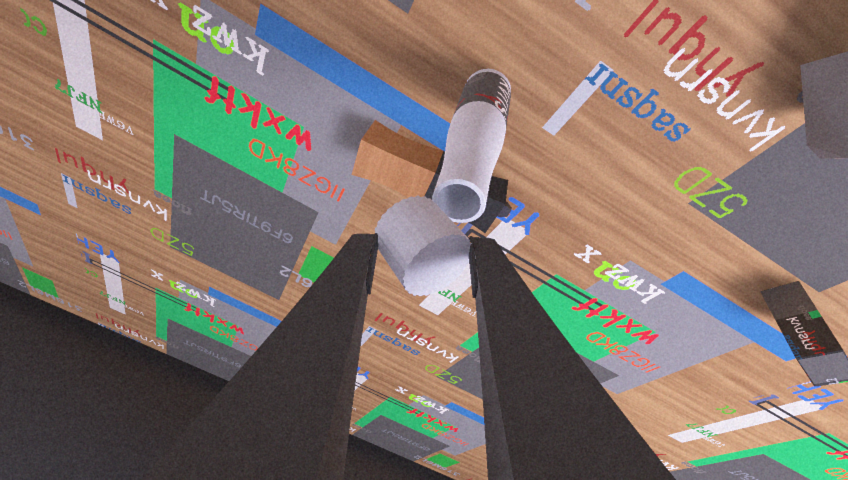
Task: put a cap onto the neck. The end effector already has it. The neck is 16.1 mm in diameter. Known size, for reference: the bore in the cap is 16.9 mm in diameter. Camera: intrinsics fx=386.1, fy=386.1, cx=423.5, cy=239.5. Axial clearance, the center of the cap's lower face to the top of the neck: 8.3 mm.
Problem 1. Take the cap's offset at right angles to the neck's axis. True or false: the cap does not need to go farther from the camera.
True
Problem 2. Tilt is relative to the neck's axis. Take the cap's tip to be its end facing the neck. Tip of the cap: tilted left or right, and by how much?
Left by 42°
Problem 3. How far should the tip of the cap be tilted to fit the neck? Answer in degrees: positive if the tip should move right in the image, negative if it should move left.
+42°
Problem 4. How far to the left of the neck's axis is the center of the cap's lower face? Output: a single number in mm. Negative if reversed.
12.3
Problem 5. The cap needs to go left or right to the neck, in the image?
Right
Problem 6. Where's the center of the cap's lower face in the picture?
(407, 226)
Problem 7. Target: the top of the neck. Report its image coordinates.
(458, 202)
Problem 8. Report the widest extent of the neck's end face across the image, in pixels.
54 px
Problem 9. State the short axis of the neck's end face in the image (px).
43 px
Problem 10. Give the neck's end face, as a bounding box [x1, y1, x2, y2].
[432, 179, 485, 223]
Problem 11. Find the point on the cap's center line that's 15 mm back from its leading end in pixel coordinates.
(433, 259)
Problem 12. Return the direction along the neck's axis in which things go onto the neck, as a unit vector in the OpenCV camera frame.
[0.22, -0.66, 0.71]
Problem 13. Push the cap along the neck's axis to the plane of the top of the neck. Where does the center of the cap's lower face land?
(413, 209)
